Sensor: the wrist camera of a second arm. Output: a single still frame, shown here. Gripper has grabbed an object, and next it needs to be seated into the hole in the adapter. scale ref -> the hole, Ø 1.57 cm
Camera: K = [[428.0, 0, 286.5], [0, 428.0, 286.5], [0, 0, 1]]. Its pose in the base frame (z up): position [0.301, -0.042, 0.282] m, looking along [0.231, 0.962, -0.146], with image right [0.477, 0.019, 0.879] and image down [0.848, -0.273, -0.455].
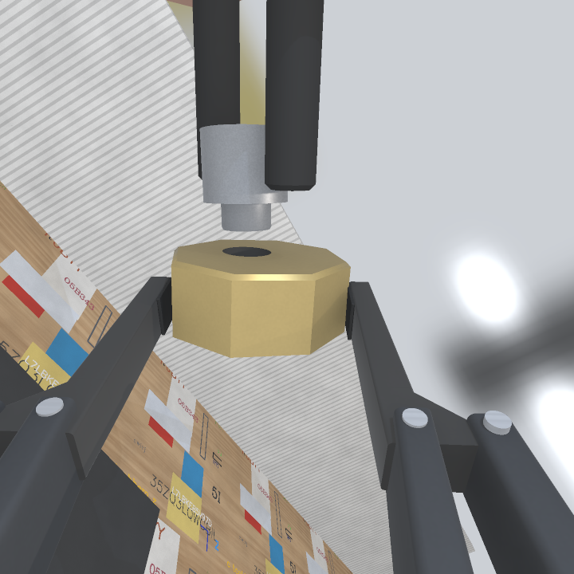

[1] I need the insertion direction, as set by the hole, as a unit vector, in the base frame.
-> [0.85, 0.00, -0.52]
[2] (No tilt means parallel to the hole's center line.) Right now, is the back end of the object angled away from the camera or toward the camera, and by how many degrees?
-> Away from the camera, 2 degrees
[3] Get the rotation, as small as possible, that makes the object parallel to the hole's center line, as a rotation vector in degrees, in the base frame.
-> [1, 3, 2]
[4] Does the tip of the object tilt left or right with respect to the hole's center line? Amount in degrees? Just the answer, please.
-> Right, 3 degrees
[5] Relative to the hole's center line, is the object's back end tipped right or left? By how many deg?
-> Left, 3 degrees
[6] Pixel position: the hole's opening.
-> (246, 251)
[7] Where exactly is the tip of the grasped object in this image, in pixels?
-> (246, 228)
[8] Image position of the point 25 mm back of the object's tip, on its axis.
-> (244, 145)
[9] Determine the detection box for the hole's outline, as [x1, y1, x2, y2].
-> [222, 246, 271, 256]
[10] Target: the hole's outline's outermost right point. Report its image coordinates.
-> (271, 252)
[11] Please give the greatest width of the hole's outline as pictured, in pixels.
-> 49 px
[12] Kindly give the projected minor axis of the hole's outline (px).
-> 10 px
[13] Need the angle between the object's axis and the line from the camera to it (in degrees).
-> 84 degrees
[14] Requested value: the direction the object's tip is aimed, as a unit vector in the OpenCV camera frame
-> [0.00, 0.97, 0.24]
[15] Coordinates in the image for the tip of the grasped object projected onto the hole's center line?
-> (247, 228)
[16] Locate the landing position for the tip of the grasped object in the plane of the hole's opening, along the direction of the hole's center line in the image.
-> (246, 252)
